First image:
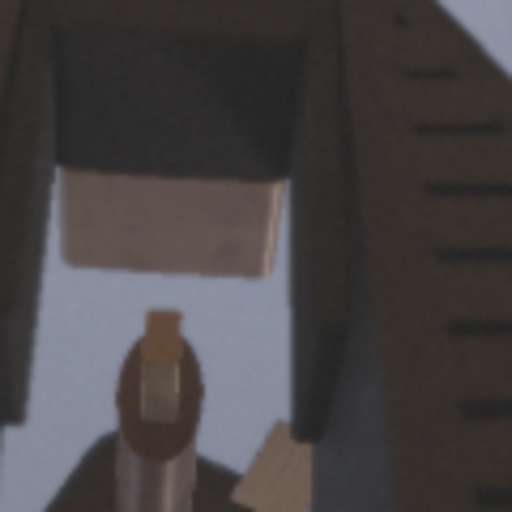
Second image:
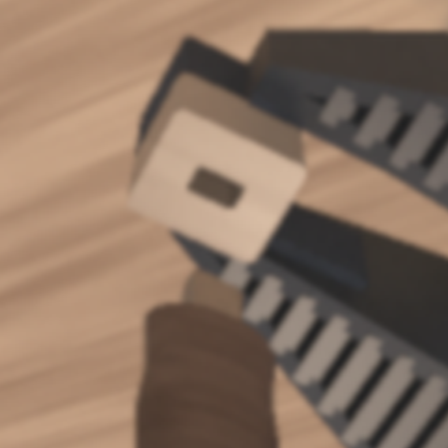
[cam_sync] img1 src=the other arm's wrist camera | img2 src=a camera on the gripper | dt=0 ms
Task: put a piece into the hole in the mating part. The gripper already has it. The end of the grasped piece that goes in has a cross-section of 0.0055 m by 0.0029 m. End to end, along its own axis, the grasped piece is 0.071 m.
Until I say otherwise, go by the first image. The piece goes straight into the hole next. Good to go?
Yes. It's lined up and straight, so push it straight in.
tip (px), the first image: (162, 336)
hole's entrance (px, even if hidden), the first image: (172, 175)
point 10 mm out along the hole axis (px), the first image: (167, 255)
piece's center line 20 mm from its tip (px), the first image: (157, 447)
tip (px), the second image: (212, 288)
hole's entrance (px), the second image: (216, 188)
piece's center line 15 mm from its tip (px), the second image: (209, 375)
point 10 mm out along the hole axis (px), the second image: (214, 230)
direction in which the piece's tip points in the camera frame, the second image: [0.01, -0.48, 0.88]
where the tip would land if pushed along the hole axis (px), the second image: (215, 187)
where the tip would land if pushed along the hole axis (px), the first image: (171, 173)
